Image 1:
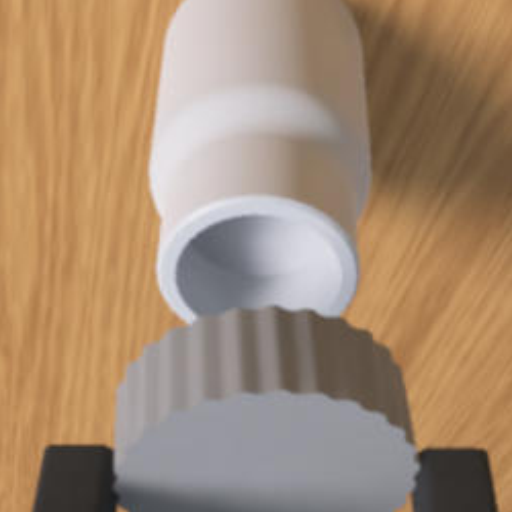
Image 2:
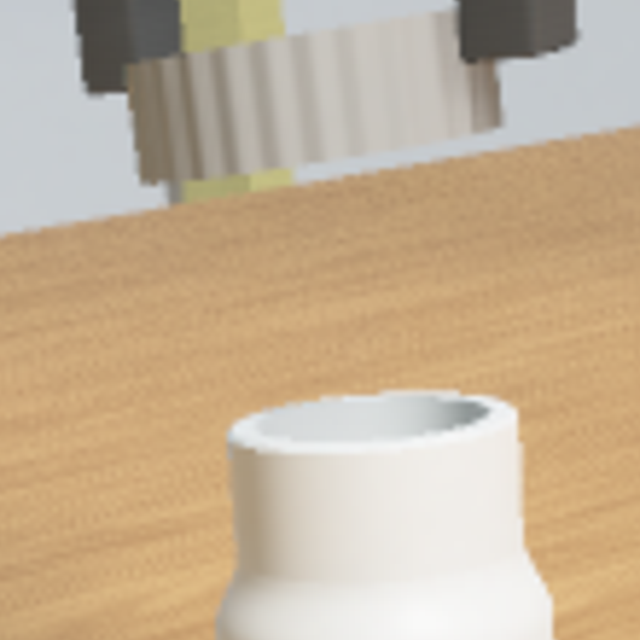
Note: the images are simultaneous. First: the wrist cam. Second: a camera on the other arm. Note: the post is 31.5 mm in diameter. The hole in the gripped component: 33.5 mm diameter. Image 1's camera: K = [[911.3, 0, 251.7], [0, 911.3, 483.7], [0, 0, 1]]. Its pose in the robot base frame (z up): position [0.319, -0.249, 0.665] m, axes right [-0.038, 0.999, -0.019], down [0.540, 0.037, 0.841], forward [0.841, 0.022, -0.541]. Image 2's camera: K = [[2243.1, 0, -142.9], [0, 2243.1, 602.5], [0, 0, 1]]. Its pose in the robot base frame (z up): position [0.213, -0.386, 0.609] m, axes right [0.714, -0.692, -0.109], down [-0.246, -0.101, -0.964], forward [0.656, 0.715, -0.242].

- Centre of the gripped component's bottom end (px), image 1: (261, 407)
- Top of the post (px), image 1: (258, 280)
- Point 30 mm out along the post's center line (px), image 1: (254, 437)
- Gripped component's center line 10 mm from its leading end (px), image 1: (265, 470)
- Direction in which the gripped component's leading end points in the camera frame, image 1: [-0.05, -0.84, 0.55]
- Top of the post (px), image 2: (370, 418)
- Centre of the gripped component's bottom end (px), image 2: (318, 155)
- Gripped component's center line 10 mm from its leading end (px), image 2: (307, 59)
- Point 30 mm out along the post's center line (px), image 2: (355, 143)
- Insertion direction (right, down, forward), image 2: [0.11, 0.96, 0.24]
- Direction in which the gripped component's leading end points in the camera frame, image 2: [0.16, 0.97, 0.20]
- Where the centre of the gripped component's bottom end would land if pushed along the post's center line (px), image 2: (334, 428)
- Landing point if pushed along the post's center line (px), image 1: (263, 251)
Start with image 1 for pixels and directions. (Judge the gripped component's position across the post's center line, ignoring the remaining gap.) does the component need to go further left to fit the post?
yes
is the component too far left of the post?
no
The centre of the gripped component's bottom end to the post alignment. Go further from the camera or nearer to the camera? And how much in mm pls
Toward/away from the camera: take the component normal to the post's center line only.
6 mm further
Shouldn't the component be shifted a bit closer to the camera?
No
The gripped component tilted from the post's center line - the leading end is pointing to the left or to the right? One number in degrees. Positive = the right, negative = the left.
-3.9
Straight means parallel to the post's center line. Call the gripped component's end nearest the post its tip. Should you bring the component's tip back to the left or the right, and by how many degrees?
The right, 3.9°
